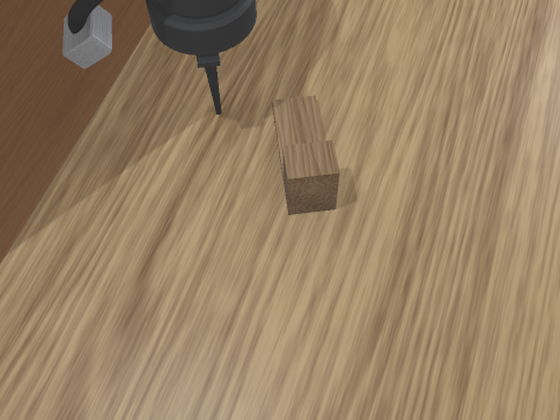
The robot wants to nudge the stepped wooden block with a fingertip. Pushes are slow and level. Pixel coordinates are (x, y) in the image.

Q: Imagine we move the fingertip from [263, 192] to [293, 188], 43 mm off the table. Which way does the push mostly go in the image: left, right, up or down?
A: right

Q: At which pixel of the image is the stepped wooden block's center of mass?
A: [306, 164]

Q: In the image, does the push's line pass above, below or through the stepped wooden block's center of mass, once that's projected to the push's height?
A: Below it

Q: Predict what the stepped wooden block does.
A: It slides, and turns counterclockwise by about 5° (seen from above).
